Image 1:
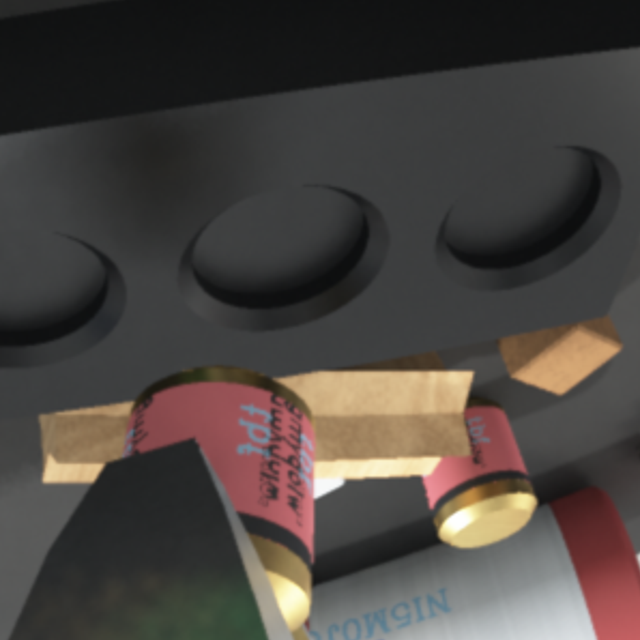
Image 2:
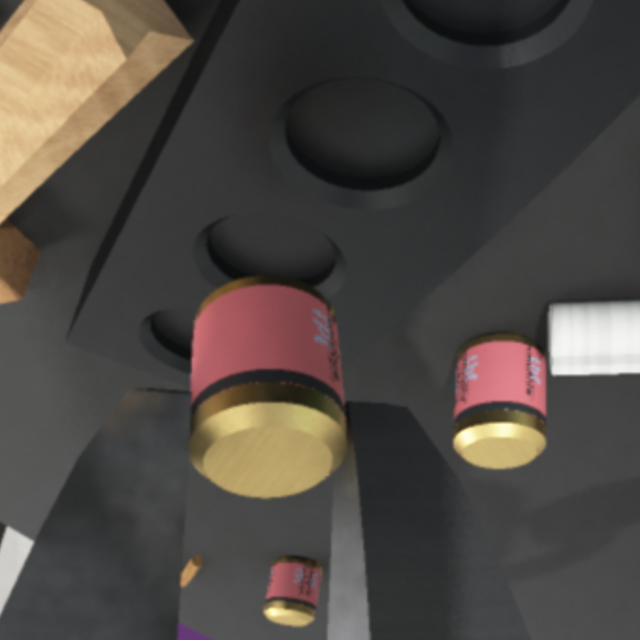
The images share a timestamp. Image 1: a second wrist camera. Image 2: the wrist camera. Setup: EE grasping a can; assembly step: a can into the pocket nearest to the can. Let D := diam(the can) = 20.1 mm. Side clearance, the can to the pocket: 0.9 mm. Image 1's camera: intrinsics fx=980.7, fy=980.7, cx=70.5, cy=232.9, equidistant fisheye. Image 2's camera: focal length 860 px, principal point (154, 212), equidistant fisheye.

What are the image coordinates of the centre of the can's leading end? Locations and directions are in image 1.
(223, 411)
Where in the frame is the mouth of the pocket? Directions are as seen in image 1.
(285, 264)
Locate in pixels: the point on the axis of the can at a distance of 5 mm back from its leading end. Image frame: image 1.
(219, 449)
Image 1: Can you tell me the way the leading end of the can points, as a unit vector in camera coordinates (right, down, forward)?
[0.17, -0.68, 0.71]
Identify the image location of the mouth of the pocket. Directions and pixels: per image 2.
(269, 264)
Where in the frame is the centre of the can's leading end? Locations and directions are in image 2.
(265, 316)
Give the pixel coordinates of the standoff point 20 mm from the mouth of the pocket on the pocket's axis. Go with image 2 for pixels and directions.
(249, 367)
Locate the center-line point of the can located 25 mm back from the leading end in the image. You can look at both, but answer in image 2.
(267, 461)
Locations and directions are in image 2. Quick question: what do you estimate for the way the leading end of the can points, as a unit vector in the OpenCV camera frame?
[0.07, -0.64, 0.77]
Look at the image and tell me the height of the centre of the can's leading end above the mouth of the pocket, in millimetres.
17.3 mm
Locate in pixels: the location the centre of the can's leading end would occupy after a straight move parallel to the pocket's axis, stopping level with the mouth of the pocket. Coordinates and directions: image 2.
(281, 224)
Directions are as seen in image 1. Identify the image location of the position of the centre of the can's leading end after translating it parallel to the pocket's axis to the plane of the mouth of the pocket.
(198, 291)
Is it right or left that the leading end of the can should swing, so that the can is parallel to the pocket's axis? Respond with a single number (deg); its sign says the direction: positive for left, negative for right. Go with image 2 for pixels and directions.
-9
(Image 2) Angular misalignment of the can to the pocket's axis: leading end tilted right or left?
Left
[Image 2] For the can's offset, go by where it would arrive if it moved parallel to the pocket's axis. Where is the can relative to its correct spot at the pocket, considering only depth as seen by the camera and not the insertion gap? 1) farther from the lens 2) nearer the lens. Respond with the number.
2
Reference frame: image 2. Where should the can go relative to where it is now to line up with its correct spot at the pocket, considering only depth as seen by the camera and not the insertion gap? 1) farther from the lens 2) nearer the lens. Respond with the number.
1
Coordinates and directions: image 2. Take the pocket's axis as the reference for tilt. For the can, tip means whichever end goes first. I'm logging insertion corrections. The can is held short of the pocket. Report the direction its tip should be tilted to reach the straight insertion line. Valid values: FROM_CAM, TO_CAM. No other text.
TO_CAM
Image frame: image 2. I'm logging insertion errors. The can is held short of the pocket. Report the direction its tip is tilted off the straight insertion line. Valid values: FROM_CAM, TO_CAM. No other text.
FROM_CAM
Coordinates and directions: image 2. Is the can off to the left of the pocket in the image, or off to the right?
It's off to the right.
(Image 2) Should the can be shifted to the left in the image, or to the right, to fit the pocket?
It should be shifted to the left.
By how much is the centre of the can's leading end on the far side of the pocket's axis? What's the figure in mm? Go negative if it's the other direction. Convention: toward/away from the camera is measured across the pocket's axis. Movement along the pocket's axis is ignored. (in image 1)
0.9
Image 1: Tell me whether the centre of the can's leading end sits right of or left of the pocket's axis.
Left
